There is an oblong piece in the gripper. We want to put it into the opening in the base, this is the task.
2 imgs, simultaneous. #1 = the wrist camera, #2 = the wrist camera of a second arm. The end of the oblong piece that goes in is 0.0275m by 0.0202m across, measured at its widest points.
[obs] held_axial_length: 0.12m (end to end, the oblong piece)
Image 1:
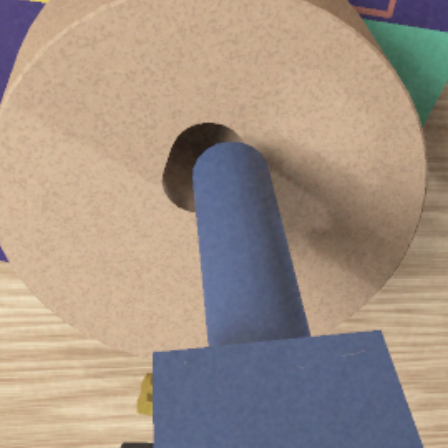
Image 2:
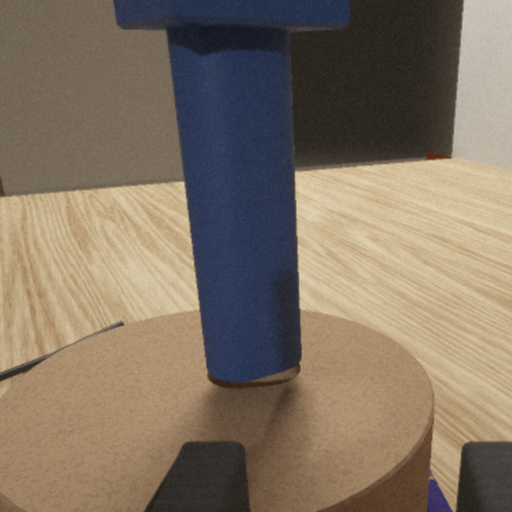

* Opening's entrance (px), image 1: (204, 169)
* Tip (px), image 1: (232, 188)
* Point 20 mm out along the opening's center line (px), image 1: (209, 208)
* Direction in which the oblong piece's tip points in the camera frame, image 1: [-0.19, -0.60, 0.78]
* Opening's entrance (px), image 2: (254, 370)
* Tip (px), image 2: (255, 360)
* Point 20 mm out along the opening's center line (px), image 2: (249, 308)
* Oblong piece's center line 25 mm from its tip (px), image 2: (248, 277)
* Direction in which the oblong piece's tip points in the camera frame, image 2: [-0.01, 0.90, 0.44]
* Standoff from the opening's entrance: 6.7 mm
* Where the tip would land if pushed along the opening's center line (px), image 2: (256, 381)
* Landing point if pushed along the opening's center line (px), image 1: (229, 175)
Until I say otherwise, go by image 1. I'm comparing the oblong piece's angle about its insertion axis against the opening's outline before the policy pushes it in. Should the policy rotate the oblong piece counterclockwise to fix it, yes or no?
No.
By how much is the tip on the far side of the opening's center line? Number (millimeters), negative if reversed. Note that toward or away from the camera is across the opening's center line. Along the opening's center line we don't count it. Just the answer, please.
2.9
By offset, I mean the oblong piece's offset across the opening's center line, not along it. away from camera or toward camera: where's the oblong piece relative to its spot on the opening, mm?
away from camera, 2.9 mm
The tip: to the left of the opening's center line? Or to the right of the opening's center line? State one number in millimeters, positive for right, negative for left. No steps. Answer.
6.4
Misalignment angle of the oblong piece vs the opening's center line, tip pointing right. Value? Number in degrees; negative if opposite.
0
